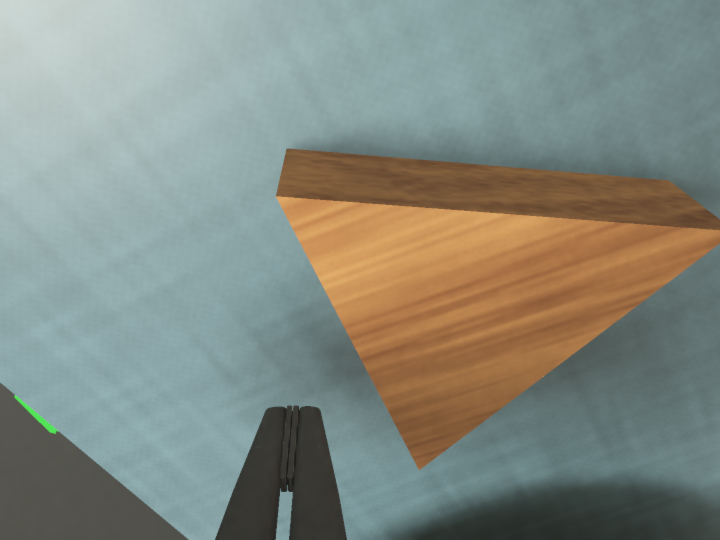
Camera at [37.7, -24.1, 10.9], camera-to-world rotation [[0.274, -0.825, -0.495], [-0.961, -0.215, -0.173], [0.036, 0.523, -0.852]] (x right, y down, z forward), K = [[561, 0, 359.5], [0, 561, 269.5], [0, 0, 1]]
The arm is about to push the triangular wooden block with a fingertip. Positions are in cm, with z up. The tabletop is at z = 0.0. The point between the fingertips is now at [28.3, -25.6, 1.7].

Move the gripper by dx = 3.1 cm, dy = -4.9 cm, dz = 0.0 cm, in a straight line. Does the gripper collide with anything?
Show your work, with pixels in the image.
Path of the gripper's tip: [293, 412] to [547, 350]
Height above the table: 1.7 cm to 1.7 cm
After 1.5 cm, a finger hits the triangular wooden block at [390, 414].
Answer: Yes.
